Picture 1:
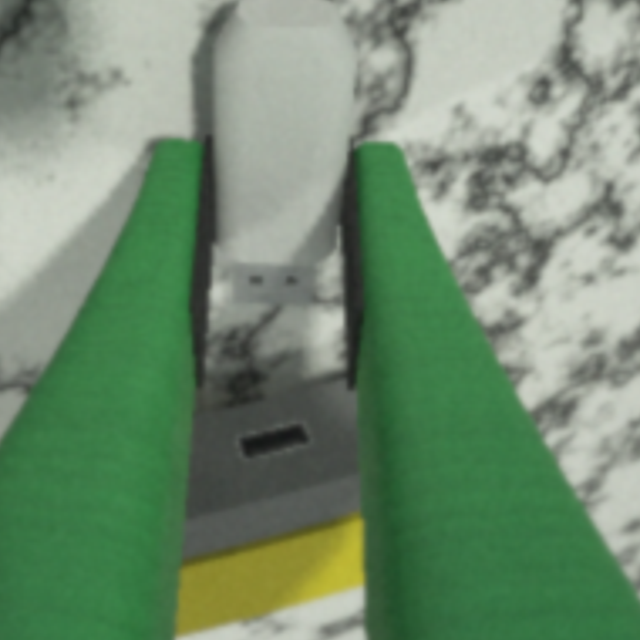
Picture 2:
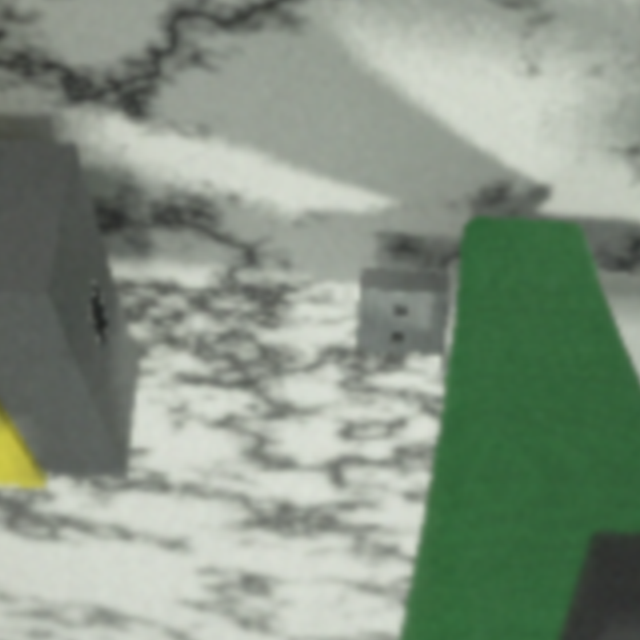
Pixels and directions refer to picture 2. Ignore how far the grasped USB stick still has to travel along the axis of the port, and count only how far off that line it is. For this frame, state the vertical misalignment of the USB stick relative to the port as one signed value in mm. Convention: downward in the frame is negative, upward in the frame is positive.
+3.0 mm
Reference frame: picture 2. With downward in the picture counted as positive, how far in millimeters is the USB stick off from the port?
-3.0 mm
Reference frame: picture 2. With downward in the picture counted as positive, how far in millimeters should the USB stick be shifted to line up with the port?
+3.0 mm
